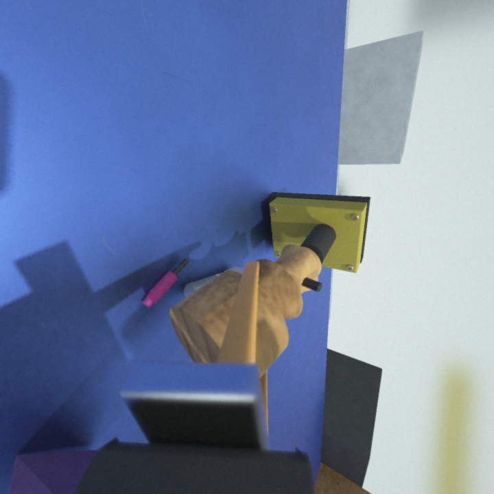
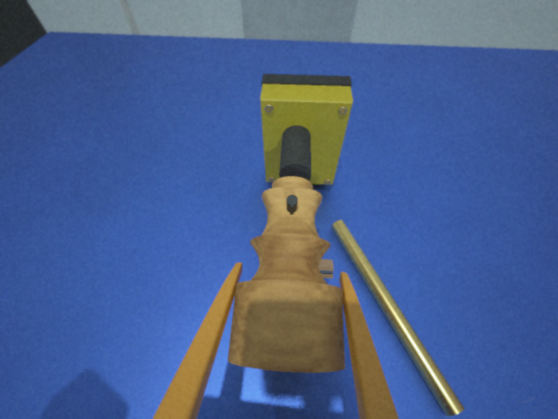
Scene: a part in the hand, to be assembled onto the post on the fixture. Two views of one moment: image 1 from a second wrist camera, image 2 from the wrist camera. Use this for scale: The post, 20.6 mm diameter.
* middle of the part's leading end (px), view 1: (305, 261)
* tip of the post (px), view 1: (309, 256)
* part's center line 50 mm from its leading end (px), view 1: (261, 301)
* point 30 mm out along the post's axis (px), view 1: (294, 279)
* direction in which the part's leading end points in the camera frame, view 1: [0.68, -0.44, 0.58]
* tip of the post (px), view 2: (295, 175)
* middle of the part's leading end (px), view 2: (292, 186)
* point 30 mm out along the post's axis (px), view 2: (293, 213)
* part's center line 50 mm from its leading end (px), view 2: (289, 268)
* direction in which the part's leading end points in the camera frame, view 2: [0.05, -0.92, 0.40]
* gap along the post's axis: 10 mm
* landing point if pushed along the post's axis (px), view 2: (292, 174)
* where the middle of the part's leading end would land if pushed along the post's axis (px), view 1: (310, 254)
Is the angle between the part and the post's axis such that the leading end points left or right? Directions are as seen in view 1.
right
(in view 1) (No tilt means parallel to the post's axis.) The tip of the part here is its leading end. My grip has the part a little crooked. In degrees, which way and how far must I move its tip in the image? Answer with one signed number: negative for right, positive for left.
10°
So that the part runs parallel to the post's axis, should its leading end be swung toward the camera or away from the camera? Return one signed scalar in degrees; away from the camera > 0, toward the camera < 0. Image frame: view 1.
6
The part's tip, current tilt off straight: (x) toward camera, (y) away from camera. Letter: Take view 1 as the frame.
x
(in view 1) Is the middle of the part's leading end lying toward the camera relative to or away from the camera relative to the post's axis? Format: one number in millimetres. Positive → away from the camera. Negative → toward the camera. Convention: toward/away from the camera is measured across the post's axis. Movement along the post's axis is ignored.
-2
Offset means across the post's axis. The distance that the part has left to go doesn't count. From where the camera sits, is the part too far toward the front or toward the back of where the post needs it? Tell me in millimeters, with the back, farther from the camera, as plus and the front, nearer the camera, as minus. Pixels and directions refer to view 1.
-2 mm
